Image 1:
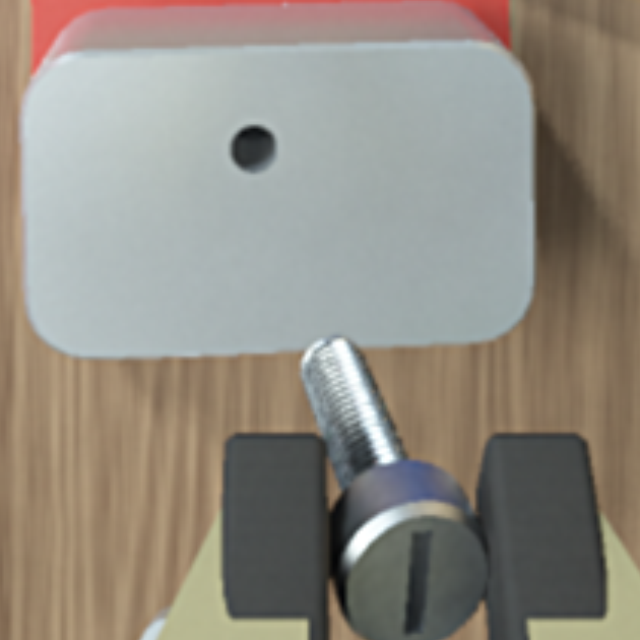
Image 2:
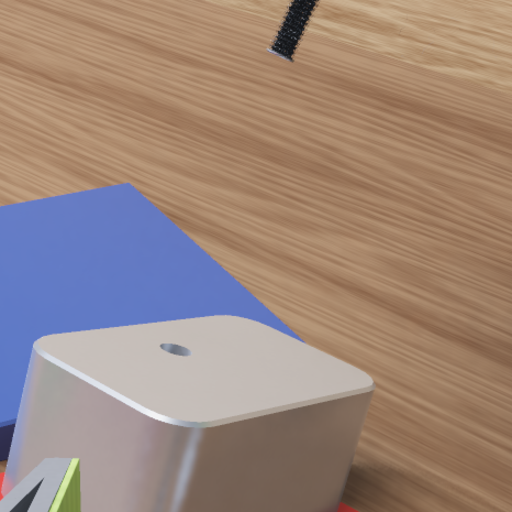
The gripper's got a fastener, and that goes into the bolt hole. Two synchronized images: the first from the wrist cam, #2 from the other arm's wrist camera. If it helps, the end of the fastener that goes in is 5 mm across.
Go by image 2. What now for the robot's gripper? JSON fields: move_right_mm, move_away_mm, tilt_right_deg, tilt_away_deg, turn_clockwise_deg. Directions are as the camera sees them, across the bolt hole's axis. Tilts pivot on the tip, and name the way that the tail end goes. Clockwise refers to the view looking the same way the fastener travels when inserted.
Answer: {"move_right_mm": -4.3, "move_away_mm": -3.0, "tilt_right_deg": -10, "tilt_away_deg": -3, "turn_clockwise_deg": 0}

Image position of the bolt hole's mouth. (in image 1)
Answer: [254, 149]

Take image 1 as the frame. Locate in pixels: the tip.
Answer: [332, 366]

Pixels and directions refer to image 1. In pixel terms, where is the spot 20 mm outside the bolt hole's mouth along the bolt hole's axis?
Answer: [257, 210]

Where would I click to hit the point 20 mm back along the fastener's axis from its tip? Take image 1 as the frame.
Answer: [405, 550]

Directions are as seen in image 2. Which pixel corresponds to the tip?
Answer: [279, 56]

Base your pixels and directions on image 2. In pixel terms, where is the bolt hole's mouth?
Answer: [176, 349]

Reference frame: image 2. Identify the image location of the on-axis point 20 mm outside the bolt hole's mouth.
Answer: [205, 233]

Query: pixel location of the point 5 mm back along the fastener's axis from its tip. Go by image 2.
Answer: [293, 26]

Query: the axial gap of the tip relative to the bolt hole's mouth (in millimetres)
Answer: 49.6 mm

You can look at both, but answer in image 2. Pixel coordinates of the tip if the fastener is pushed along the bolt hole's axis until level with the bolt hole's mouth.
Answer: [202, 350]

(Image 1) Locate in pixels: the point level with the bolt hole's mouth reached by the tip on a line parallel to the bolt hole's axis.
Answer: [298, 163]
